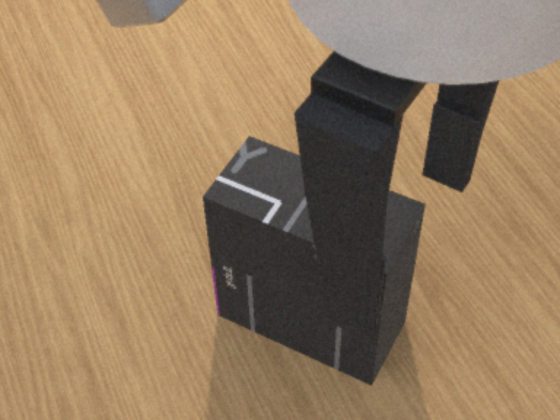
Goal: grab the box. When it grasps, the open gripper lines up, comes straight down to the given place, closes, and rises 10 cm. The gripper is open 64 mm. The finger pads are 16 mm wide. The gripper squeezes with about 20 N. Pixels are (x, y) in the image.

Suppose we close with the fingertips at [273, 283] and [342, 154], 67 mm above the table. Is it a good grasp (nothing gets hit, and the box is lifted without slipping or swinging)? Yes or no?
Yes
